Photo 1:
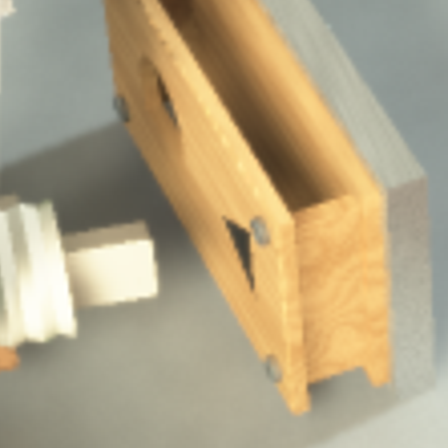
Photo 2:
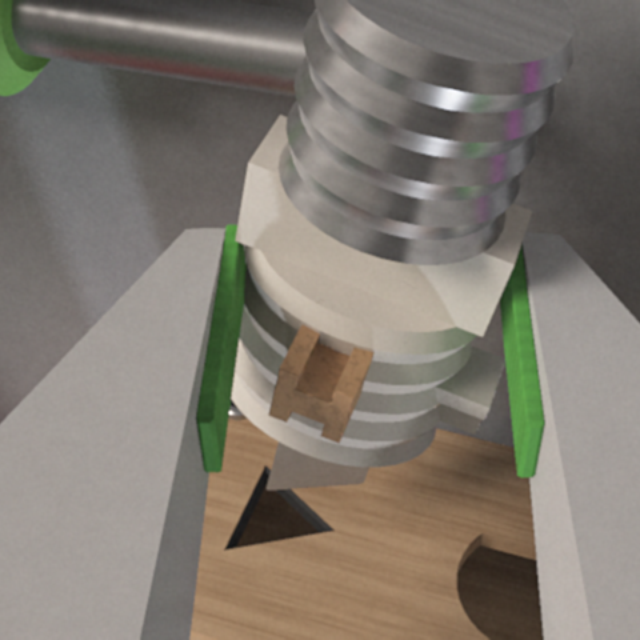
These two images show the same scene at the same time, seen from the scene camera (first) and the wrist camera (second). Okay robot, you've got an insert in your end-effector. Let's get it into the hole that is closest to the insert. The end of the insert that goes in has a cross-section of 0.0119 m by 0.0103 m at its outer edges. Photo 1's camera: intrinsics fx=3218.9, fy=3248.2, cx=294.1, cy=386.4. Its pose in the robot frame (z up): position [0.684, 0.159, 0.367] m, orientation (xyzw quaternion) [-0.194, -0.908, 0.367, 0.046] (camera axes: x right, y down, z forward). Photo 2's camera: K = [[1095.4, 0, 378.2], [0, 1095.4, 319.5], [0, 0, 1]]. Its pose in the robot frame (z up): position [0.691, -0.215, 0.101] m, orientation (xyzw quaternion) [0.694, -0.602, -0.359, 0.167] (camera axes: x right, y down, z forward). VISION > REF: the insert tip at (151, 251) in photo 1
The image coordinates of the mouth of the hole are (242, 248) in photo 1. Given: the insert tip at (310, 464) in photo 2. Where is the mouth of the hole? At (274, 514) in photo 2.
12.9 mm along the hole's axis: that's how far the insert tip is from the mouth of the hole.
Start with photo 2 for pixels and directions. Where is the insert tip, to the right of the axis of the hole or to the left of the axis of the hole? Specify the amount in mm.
right, 5 mm

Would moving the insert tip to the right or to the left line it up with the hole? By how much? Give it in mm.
left, 5 mm

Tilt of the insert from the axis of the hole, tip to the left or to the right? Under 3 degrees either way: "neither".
left

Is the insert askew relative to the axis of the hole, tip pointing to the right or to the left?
left

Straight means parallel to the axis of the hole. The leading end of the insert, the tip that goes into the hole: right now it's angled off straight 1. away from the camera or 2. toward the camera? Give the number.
1

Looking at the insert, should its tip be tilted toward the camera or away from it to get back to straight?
toward

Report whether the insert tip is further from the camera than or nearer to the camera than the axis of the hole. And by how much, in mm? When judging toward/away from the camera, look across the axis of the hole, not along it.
nearer, 2 mm

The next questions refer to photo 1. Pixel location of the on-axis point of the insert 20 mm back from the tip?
(22, 274)

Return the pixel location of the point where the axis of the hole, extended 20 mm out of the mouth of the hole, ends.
(120, 289)

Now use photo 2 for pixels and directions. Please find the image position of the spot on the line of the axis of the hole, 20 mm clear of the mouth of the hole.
(266, 413)

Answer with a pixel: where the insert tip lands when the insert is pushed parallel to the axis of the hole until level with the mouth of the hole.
(312, 526)

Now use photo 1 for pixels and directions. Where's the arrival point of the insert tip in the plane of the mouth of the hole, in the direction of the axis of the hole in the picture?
(229, 225)
